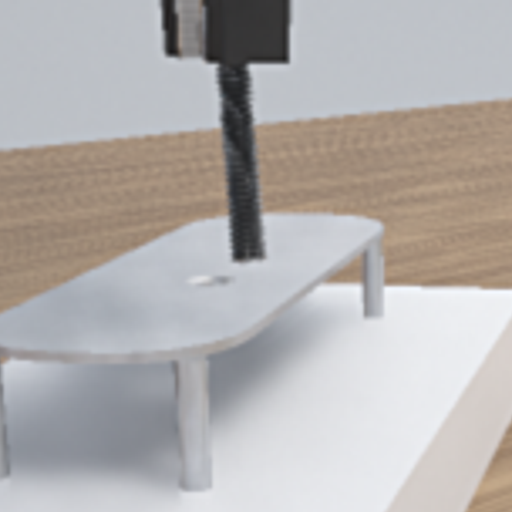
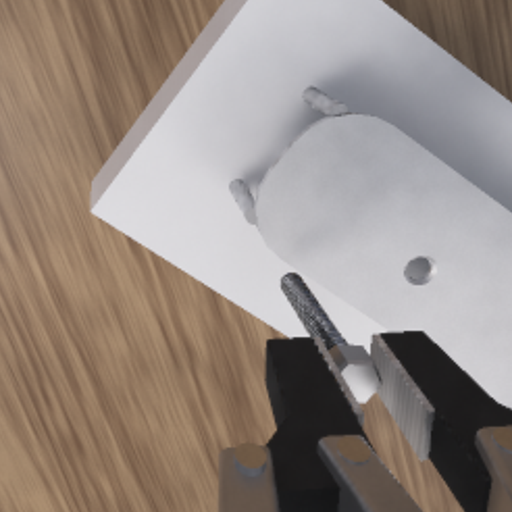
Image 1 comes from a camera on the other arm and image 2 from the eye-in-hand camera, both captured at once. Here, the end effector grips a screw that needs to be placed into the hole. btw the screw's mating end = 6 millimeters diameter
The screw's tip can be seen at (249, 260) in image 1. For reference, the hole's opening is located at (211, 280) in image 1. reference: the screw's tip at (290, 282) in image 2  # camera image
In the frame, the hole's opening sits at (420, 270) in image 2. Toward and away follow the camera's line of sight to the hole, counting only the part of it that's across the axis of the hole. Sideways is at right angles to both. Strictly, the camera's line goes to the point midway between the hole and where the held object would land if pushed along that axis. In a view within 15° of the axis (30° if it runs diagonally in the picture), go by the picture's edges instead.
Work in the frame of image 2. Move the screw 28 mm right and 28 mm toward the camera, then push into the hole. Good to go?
No. That move goes the wrong way. Shift the screw 28 mm right and 28 mm away from the camera. Then guide it straight in.
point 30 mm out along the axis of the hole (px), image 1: (203, 120)
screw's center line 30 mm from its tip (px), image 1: (233, 72)
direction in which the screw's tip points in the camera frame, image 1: [0.05, 0.97, 0.23]
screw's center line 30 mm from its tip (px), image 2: (339, 356)
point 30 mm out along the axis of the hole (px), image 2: (491, 339)
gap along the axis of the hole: 11 mm
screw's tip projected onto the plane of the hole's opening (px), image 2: (277, 259)
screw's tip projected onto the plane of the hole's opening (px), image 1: (252, 328)

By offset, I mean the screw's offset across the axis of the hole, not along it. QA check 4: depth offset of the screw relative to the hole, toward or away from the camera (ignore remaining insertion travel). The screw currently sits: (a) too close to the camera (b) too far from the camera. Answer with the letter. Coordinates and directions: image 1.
a
